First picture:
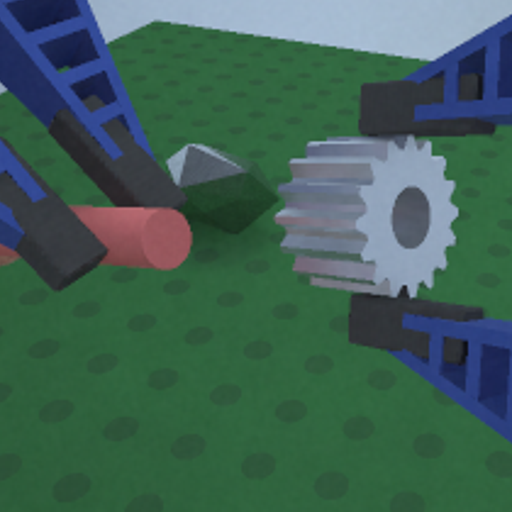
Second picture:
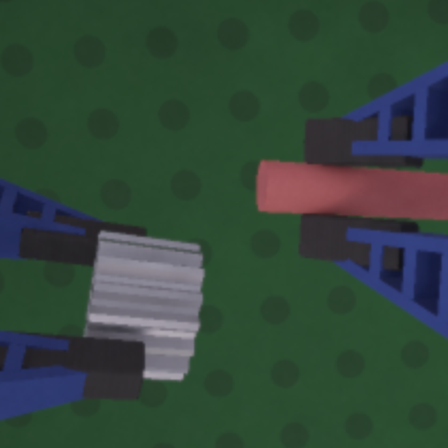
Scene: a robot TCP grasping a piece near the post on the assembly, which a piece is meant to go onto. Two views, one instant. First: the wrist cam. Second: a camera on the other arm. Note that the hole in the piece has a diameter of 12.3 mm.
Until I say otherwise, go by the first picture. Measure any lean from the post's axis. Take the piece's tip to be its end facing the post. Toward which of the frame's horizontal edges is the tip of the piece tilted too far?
Toward the top edge

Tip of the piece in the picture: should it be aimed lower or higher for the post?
lower

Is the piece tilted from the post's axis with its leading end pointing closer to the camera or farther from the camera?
farther

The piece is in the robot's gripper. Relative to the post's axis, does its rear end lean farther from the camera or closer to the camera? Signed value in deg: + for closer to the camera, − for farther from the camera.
+7

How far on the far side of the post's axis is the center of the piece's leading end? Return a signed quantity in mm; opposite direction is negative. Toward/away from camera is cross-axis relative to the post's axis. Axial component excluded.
+31
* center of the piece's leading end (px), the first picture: (332, 213)
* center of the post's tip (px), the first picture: (167, 239)
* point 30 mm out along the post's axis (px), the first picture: (294, 246)
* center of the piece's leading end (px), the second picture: (188, 311)
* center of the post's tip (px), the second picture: (261, 185)
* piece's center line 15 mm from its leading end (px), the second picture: (120, 304)
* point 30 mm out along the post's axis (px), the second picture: (117, 177)
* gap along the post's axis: 14 mm
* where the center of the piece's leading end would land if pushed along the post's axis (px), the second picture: (247, 310)
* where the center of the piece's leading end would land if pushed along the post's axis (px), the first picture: (282, 212)

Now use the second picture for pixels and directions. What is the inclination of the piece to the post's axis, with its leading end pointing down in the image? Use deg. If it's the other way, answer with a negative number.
+7

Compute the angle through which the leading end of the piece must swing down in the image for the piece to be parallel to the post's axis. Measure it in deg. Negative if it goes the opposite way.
-7

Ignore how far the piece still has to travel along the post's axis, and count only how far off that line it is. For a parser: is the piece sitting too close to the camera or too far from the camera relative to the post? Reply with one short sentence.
It is too far from the camera.

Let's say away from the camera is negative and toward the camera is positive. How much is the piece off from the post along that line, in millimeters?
-13 mm

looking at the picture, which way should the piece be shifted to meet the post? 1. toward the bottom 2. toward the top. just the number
2

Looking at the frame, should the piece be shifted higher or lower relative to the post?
Higher
